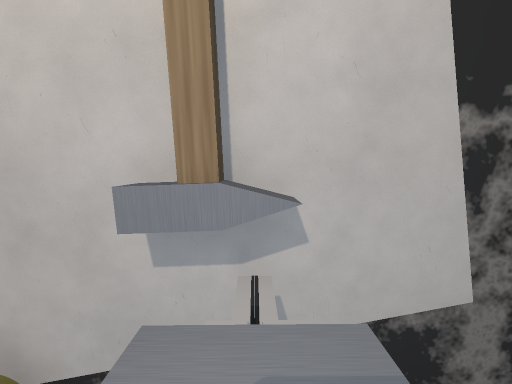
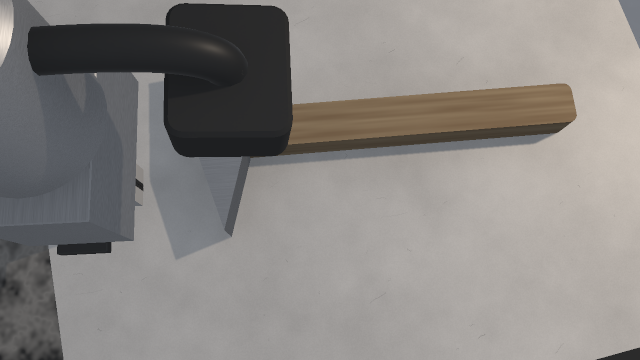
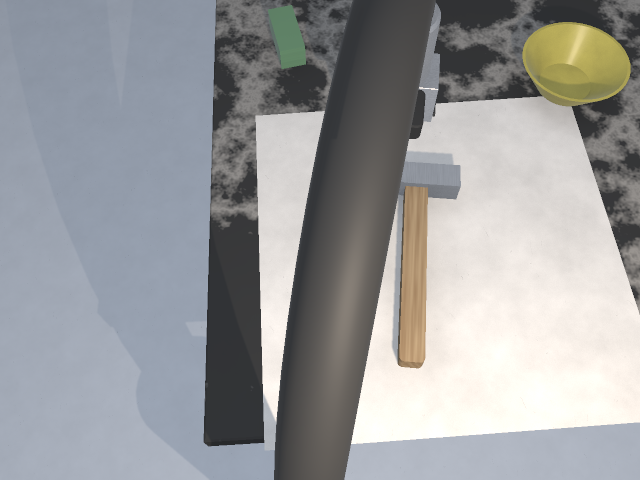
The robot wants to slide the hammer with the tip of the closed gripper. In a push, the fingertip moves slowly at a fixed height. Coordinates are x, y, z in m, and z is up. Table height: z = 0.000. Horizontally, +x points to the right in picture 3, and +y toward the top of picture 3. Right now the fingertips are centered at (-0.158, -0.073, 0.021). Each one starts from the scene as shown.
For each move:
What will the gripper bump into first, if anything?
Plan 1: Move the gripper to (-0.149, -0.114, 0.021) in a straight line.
The hammer
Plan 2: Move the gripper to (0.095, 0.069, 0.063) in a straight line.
Nothing
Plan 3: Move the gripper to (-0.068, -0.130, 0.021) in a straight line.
The hammer
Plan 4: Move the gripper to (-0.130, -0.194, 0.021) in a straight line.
The hammer
